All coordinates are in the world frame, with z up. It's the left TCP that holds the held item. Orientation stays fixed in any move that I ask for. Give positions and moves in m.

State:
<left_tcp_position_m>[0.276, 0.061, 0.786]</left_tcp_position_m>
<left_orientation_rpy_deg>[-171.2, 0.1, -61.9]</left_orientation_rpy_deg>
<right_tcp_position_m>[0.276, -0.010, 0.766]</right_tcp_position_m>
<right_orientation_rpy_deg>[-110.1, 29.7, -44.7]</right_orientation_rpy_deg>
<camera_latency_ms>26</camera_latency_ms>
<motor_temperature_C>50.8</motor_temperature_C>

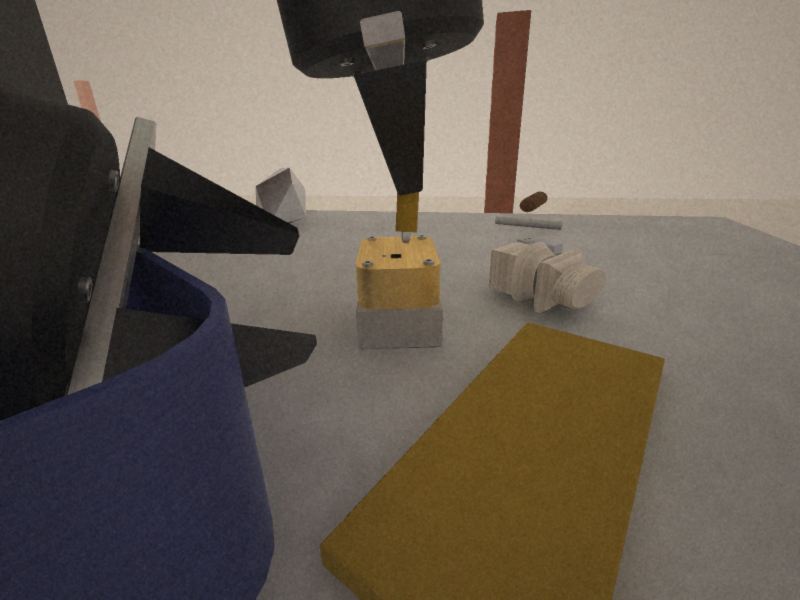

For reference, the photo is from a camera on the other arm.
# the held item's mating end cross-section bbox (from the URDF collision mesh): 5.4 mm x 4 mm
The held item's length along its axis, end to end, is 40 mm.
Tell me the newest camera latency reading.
26 ms
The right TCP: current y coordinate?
-0.010
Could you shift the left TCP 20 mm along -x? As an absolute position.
[0.256, 0.061, 0.786]
